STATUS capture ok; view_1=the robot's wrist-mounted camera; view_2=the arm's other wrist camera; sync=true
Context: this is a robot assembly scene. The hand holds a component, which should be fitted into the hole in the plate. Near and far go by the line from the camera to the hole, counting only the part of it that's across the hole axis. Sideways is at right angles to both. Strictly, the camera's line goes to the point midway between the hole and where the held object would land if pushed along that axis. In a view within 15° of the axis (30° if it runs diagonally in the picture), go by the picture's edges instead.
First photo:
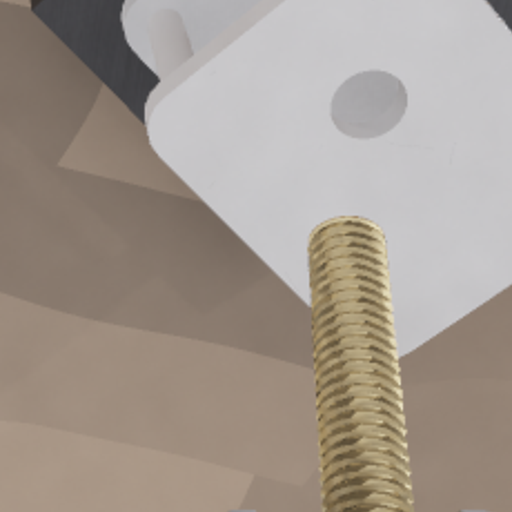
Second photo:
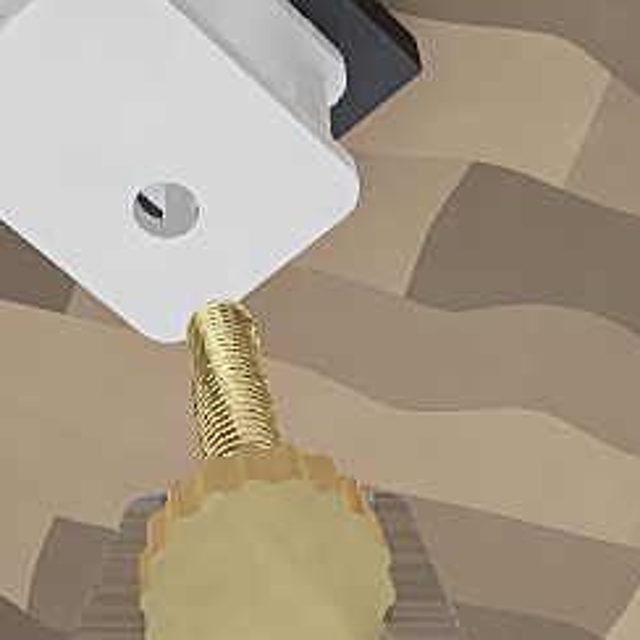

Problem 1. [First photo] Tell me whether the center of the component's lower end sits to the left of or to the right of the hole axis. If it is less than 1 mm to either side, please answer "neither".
Left

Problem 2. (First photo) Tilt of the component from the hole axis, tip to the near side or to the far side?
Near side

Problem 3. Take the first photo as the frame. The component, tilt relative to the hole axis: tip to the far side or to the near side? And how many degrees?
Near side, 11°

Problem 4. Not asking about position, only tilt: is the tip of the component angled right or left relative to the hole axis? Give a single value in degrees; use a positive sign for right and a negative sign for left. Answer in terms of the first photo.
14

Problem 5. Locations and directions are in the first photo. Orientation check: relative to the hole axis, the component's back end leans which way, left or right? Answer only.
Left
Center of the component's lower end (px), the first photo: [346, 239]
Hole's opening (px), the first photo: [368, 105]
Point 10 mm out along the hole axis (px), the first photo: [390, 145]
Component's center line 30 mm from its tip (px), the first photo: [365, 489]
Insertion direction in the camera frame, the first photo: [0.00, -0.53, 0.85]
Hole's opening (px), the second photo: [166, 210]
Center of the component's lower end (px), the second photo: [220, 331]
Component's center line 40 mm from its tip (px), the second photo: [257, 535]
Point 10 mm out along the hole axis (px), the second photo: [159, 256]
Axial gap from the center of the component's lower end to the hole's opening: 26.7 mm
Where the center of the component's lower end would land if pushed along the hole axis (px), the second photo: [228, 196]
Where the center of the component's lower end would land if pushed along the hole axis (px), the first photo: [295, 121]

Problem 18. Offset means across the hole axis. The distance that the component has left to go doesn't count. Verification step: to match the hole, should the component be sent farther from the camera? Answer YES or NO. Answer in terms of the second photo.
YES

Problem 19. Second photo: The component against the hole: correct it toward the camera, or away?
away

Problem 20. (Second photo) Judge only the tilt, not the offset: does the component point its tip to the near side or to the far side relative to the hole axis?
Far side
